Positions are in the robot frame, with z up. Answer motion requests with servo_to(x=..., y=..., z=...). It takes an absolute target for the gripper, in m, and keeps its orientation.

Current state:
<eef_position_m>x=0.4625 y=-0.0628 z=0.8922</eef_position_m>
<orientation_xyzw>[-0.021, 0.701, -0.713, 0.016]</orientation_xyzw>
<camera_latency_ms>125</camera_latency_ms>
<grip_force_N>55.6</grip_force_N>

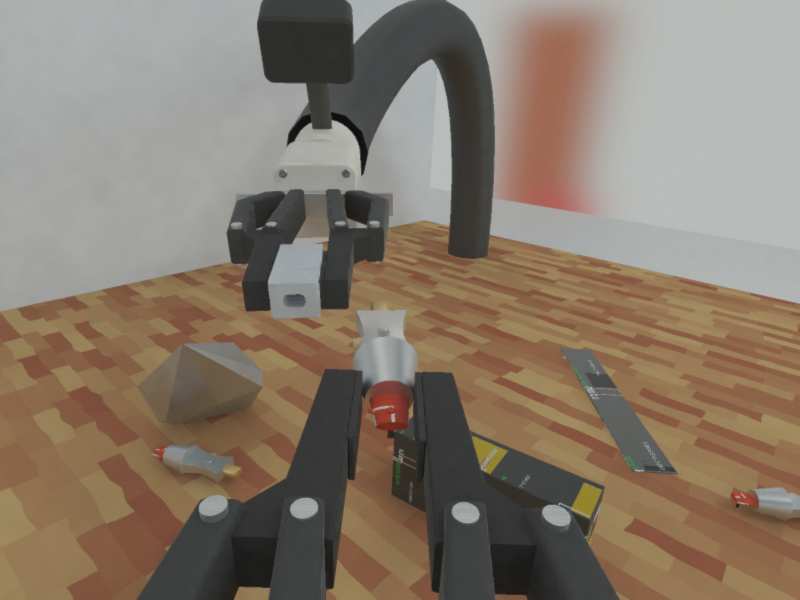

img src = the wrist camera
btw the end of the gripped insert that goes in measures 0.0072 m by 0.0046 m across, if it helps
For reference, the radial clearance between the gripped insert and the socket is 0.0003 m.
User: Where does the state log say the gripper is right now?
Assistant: x=0.4625 y=-0.0628 z=0.8922
